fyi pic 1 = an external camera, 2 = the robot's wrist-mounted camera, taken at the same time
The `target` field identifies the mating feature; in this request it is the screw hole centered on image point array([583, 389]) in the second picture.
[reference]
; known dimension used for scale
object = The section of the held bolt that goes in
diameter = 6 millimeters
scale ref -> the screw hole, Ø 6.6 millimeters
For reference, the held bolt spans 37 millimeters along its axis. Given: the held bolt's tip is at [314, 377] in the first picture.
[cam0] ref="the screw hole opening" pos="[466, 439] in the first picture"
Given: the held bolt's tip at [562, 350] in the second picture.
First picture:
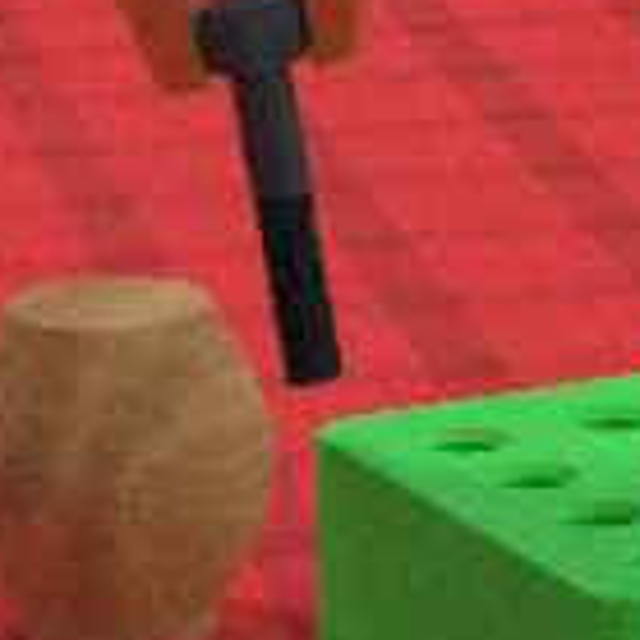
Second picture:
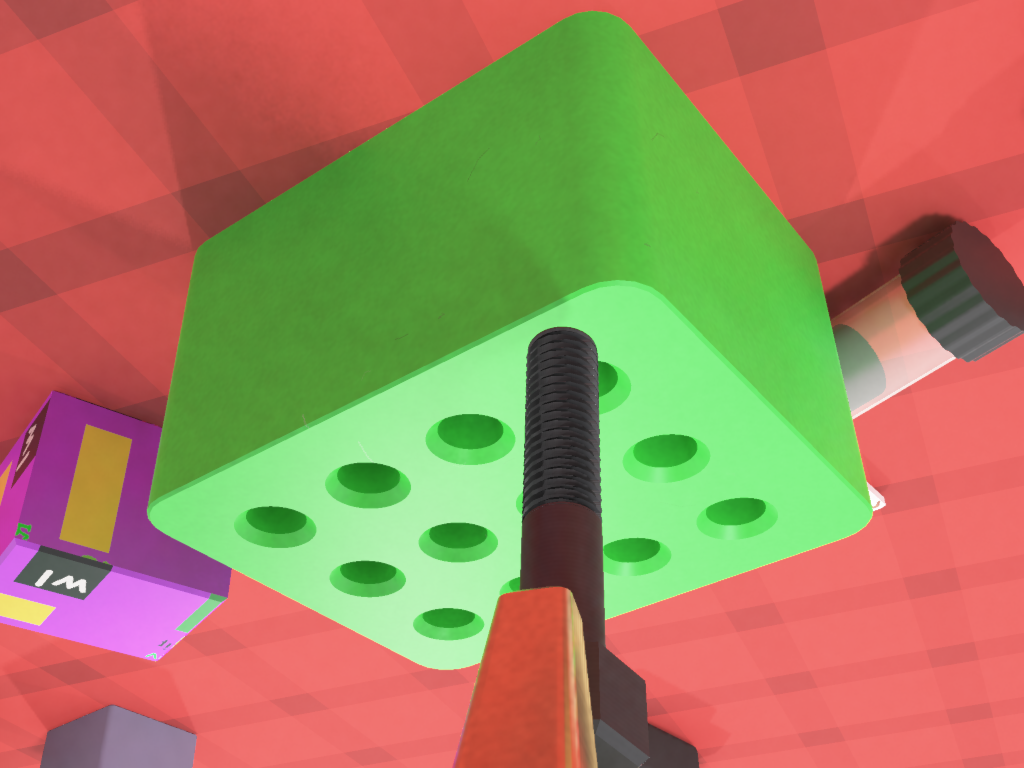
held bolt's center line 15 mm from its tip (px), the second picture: [562, 490]
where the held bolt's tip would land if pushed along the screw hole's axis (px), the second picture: [559, 292]
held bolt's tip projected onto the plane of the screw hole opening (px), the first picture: [316, 442]
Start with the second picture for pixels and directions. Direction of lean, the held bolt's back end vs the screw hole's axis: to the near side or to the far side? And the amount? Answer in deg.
8° to the near side
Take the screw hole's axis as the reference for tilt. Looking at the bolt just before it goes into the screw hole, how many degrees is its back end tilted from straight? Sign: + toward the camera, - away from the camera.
+8°
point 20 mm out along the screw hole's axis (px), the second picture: [596, 577]
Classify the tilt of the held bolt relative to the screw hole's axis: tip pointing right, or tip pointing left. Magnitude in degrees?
2° right
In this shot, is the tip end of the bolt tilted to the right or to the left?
It's tilted to the right.
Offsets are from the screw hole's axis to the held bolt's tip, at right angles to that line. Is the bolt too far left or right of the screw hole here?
left
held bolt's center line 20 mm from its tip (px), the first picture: [278, 176]
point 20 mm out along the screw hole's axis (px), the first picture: [463, 235]
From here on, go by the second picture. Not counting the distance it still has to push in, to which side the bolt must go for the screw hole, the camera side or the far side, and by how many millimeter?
To the far side, 14.0 mm.
